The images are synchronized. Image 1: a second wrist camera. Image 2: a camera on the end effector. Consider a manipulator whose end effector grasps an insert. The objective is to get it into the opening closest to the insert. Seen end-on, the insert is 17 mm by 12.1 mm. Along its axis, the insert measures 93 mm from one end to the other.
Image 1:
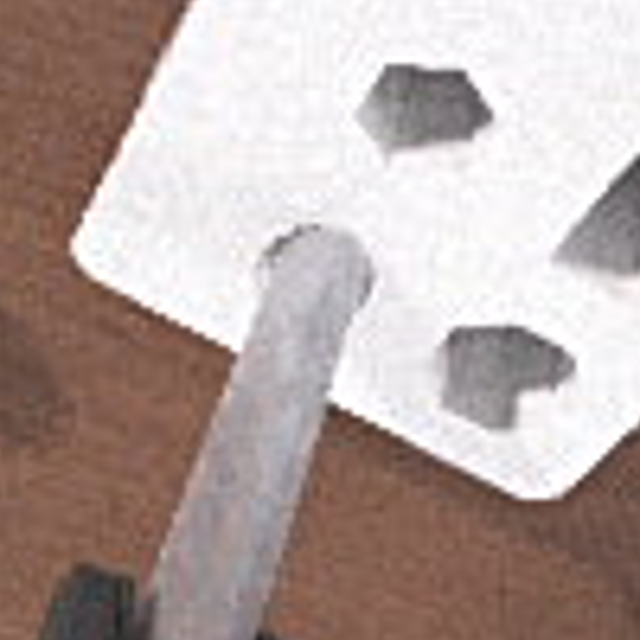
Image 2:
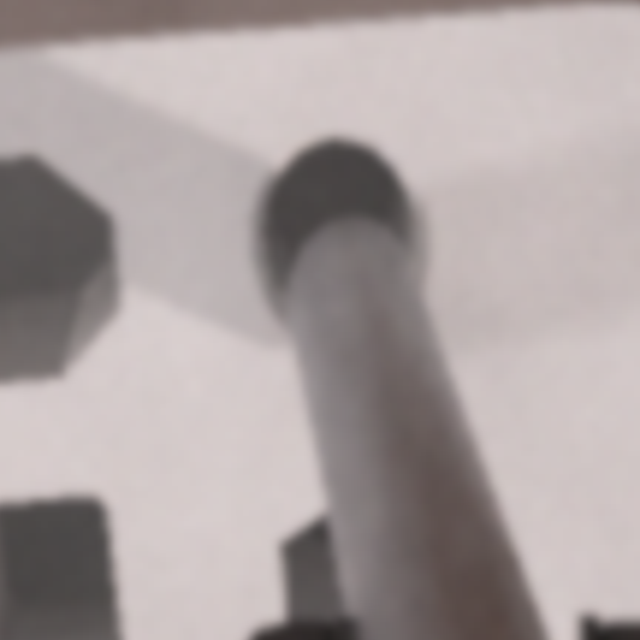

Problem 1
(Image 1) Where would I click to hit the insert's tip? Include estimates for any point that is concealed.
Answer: [320, 267]
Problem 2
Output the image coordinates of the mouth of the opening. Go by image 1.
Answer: [311, 279]
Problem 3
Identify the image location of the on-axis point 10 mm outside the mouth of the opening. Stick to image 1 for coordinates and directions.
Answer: [296, 327]
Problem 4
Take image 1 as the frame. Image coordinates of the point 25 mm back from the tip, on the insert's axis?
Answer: [280, 382]
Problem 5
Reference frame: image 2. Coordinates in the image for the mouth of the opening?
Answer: [341, 243]
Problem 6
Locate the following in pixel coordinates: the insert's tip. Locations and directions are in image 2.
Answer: [352, 301]
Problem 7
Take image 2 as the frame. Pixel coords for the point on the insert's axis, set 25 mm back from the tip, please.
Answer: [381, 402]
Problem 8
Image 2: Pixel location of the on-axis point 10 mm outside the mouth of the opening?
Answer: [346, 270]
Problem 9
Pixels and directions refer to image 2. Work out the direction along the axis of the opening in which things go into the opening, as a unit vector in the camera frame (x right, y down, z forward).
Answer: [-0.12, -0.27, 0.96]
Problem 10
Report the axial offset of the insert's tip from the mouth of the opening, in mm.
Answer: 2.3
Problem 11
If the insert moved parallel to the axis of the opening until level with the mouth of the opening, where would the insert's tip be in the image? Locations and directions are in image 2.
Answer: [351, 294]
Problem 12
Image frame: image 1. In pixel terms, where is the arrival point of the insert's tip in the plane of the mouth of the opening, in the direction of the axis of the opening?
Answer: [323, 256]
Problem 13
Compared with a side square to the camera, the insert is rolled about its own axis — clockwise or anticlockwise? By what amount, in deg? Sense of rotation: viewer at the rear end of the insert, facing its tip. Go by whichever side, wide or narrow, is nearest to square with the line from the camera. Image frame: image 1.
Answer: 15° clockwise
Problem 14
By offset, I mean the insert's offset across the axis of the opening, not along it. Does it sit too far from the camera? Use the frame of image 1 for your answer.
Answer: No.
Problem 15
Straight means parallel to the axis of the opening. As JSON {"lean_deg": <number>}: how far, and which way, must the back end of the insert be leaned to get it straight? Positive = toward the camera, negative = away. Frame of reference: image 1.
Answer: {"lean_deg": -5}
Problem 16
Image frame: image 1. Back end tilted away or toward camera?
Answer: toward
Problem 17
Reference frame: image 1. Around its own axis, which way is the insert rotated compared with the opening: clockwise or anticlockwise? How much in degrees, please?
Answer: 3° clockwise
